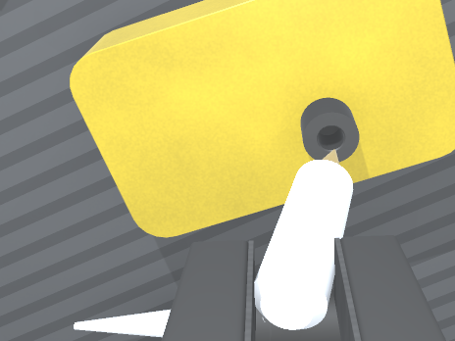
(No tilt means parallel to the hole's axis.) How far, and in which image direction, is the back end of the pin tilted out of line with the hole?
16° to the left
